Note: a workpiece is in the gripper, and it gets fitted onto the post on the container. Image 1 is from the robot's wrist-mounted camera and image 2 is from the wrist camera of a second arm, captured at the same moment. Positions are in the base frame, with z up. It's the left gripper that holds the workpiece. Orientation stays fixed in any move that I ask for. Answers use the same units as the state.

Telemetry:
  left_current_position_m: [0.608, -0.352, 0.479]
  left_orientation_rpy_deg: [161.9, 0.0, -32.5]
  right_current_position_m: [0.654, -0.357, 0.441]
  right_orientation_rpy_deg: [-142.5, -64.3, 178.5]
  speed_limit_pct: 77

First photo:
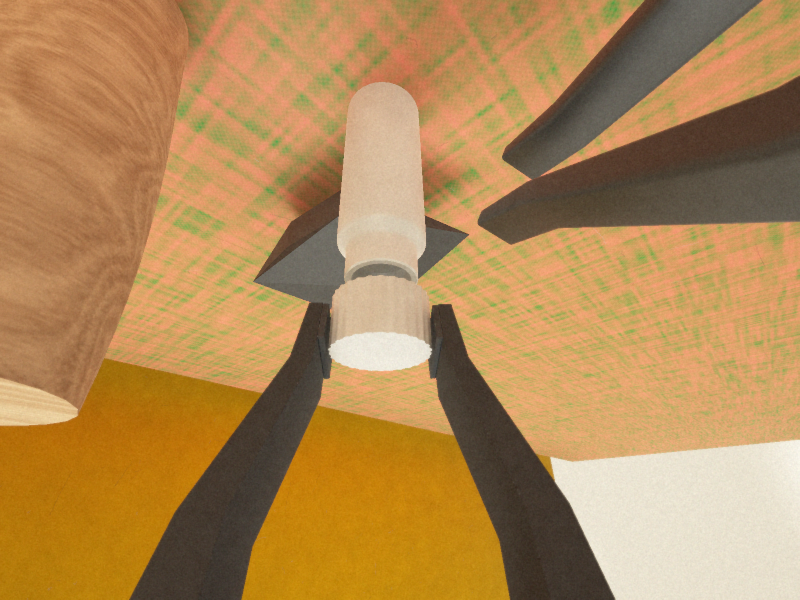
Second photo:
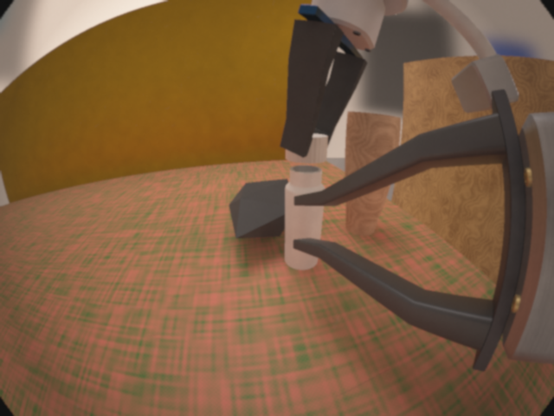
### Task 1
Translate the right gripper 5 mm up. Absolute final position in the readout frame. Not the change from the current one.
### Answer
[0.654, -0.357, 0.446]

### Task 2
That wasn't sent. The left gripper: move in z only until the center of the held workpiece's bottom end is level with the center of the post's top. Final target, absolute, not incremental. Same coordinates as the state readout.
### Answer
[0.608, -0.352, 0.471]

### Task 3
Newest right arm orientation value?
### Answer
[-142.5, -64.3, 178.5]
